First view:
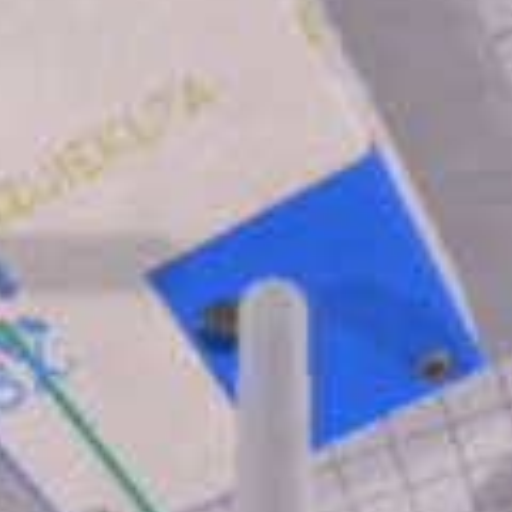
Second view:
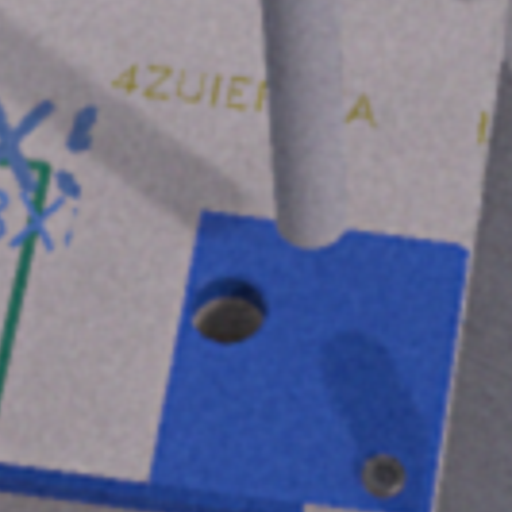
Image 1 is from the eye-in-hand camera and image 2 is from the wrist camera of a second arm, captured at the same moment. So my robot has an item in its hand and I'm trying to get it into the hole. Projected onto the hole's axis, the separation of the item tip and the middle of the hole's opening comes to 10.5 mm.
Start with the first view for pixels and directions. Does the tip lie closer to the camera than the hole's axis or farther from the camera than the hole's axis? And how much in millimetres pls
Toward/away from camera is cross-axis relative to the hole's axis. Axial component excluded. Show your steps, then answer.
The first view: tip at (273, 309), hole at (228, 329)
The second view: tip at (311, 219), hole at (227, 308)
Let g be the gap along the axis, d the offset away from the first view's camera, and s the offset to the right in the first view
s ≈ 5.6 mm
In the first view it looks -1.5 mm out along the axis: 0.57 g + 0.82 d - 0.02 s = -1.5
In the second view it looks 9.1 mm out along the axis: 0.48 g - 0.74 d - 0.47 s = 9.1
Solving: g = 10.5 mm, d = -9.0 mm
Answer: 9.0 mm closer

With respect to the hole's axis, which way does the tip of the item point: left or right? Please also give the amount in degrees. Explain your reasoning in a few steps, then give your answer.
Tip at (273, 309)
30 mm back along its center line: (273, 457)
If it were straight, that would be at (301, 476)
The difference has a component of 25.1 px left
At about 9.58 px/mm, that's 25.1 / 9.58 = 2.6 mm
Its tail end leans asin(2.6 / 30) = 5° that way, so its tip points right
Answer: 5° right

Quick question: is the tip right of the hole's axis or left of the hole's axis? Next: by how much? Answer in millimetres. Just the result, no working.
5.6 mm right

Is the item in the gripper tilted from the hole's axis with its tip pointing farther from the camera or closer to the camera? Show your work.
Tip at (273, 309)
30 mm back along its center line: (273, 457)
If it were straight, that would be at (301, 476)
The difference has a component of 21.2 px closer to the camera
At about 7.58 px/mm, that's 21.2 / 7.58 = 2.8 mm
Its tail end leans asin(2.8 / 30) = 5° that way, so its tip points farther from the camera
Answer: Farther
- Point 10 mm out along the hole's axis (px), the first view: (235, 378)
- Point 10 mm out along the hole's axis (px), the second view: (224, 263)
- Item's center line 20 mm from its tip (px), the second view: (305, 99)
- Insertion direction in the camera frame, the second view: [0.00, 0.43, 0.90]
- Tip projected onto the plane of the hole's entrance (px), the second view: (311, 267)
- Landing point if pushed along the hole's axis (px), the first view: (264, 257)
